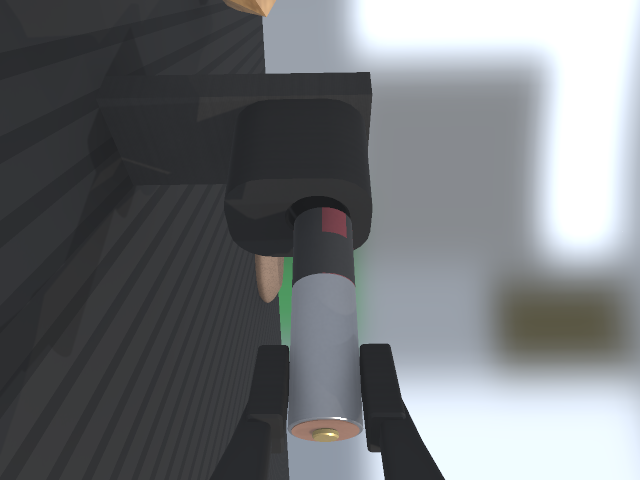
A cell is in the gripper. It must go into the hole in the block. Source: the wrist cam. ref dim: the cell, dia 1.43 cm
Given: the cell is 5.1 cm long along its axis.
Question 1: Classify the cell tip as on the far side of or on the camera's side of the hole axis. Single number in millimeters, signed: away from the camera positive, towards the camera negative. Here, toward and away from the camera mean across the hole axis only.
+1

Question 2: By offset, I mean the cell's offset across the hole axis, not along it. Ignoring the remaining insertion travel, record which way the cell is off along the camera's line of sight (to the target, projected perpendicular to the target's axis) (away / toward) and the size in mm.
Away, 1 mm

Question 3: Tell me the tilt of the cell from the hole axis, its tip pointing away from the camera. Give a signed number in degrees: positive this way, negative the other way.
0

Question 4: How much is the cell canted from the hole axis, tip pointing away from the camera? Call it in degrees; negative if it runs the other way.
0

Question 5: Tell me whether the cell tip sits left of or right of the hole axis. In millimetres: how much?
right, 1 mm

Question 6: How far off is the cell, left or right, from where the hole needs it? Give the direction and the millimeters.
1 mm right
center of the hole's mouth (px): (317, 217)
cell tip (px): (322, 225)
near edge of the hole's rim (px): (317, 197)
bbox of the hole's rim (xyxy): [287, 197, 347, 235]
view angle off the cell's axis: 51°
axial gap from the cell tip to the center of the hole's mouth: 1 mm
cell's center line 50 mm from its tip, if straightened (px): (325, 431)
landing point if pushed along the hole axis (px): (322, 220)
